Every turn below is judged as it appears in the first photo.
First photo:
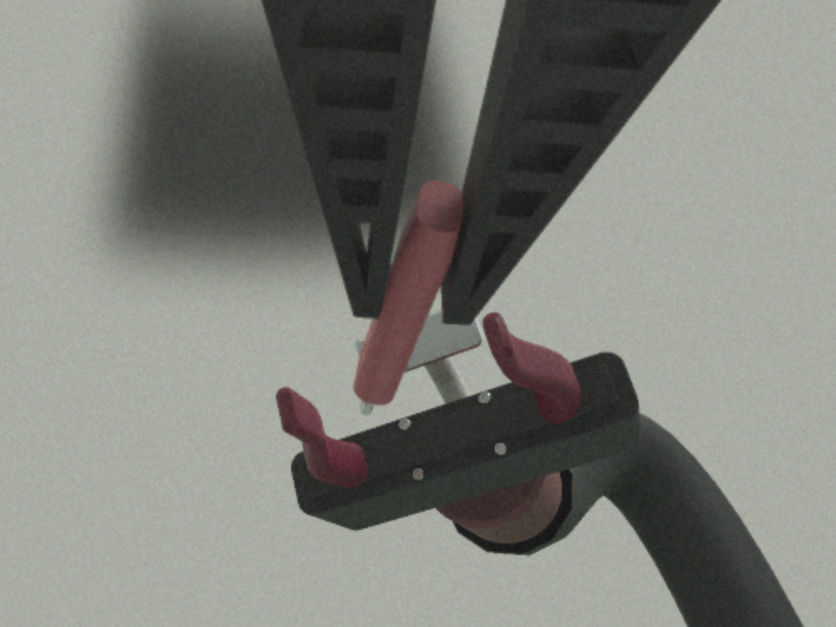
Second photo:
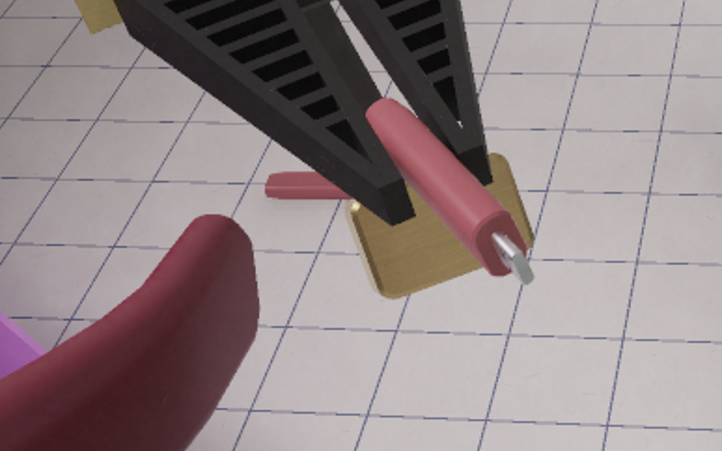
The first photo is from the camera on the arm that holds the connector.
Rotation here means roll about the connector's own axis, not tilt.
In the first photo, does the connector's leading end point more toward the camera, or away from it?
away
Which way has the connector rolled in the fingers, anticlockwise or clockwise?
clockwise
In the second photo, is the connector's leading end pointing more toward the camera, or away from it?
toward
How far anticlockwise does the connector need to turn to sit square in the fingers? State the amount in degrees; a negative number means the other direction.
8
